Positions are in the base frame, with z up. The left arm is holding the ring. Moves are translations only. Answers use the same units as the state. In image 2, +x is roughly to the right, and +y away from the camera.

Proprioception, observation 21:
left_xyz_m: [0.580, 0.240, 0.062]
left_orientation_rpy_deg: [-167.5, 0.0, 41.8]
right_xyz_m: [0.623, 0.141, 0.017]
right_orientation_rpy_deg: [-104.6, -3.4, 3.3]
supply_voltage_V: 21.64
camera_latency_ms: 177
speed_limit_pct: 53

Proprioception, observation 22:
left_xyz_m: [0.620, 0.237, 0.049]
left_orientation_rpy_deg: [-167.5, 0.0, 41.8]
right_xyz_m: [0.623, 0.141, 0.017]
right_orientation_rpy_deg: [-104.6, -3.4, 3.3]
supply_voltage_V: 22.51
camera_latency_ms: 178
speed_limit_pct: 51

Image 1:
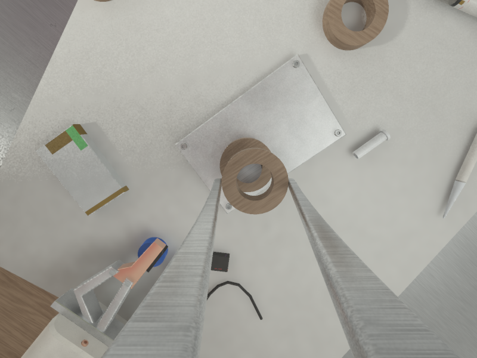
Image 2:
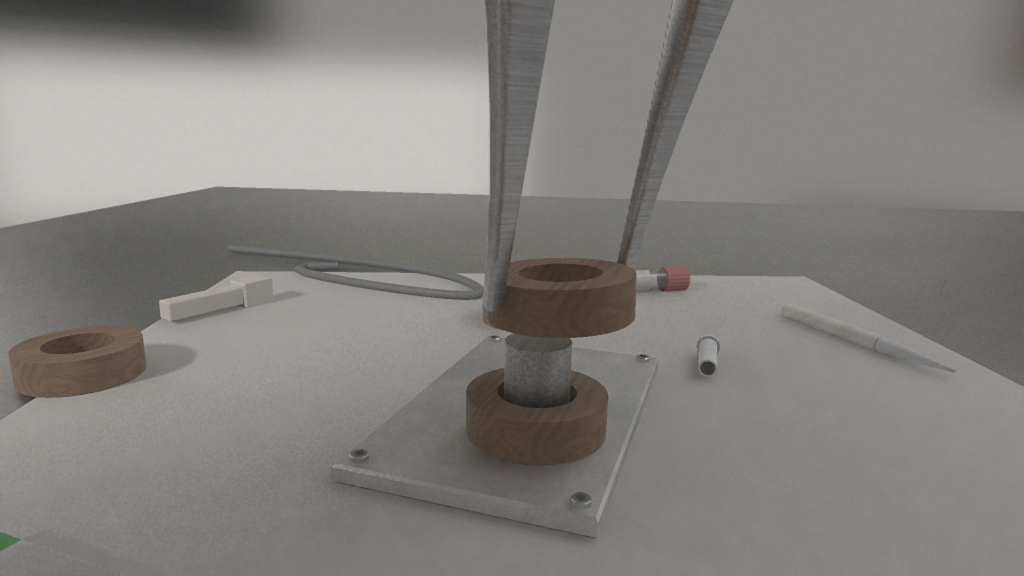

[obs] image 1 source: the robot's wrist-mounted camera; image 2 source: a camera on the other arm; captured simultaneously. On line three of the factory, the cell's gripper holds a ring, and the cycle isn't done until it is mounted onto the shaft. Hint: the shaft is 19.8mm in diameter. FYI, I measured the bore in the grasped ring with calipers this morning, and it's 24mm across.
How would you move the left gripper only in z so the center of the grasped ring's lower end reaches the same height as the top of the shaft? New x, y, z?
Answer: [0.620, 0.237, 0.041]
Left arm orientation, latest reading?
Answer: [-167.5, 0.0, 41.8]
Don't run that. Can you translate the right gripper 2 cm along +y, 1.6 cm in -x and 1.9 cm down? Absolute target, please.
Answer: [0.607, 0.161, -0.002]
